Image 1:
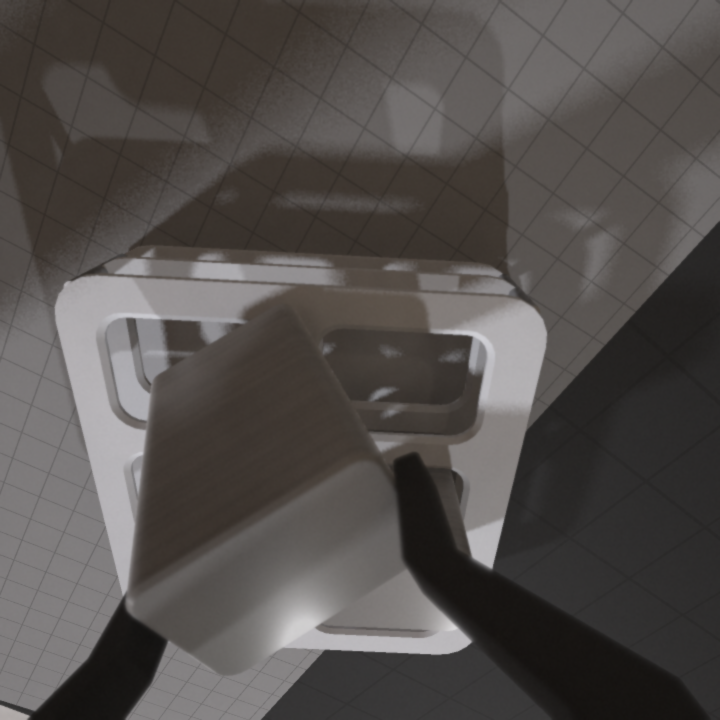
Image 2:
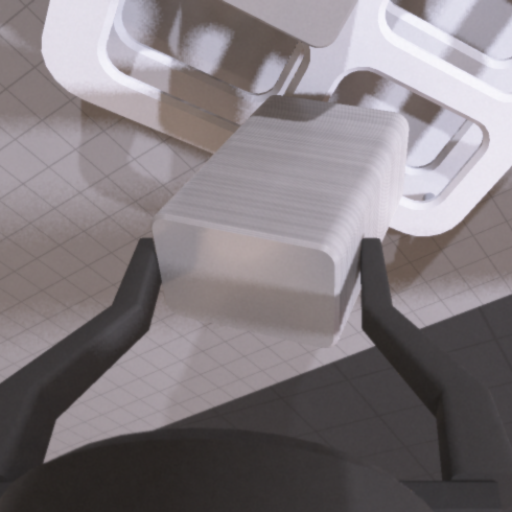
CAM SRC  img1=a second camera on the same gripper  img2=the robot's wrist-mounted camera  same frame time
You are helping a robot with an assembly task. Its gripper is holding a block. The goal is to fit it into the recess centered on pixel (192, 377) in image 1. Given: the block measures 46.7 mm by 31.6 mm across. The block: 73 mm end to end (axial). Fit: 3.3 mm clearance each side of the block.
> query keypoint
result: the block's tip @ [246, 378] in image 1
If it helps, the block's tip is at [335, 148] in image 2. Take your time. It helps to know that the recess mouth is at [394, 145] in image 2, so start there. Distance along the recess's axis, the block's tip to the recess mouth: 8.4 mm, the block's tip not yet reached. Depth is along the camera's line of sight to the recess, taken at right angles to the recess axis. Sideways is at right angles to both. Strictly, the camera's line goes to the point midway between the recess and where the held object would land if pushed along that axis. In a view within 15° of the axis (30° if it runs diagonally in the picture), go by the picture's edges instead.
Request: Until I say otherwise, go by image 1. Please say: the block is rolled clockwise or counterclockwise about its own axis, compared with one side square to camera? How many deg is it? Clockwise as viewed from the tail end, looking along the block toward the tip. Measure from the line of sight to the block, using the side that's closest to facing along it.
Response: Counterclockwise, 20 deg
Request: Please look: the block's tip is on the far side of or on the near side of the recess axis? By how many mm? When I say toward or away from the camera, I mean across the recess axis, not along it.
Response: Near side, 14 mm
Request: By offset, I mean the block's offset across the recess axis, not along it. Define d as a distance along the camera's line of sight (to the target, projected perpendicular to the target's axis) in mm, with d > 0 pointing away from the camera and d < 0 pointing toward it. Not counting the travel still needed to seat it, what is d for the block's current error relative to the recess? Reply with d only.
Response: -14
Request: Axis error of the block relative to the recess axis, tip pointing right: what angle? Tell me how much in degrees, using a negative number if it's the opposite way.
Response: -16
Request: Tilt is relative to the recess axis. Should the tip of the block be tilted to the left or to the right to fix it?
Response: The tip should be tilted to the right.
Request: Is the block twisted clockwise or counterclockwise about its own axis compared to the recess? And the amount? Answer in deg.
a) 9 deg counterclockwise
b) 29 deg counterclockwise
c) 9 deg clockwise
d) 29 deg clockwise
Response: b
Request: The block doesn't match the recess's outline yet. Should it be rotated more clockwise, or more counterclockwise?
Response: It should be rotated more clockwise.
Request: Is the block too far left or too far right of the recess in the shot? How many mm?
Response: Right, 14 mm
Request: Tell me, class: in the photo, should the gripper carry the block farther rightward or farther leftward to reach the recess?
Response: It should carry it farther leftward.
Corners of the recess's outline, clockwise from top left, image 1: [97, 317], [274, 326], [277, 431], [119, 423]
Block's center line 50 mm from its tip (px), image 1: [272, 488]
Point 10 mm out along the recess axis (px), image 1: [182, 393]
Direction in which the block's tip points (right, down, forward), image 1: [-0.31, -0.43, 0.85]
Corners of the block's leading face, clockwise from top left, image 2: [267, 94], [407, 115], [400, 200], [271, 178]
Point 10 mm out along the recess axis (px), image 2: [395, 163]
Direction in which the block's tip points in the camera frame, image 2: [0.29, -0.59, 0.75]
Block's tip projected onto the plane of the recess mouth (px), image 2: [335, 133]
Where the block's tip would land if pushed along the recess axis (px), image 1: [252, 366]
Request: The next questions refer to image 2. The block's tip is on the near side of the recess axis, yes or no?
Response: Yes
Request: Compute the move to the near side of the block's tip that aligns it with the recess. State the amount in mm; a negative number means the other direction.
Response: -6
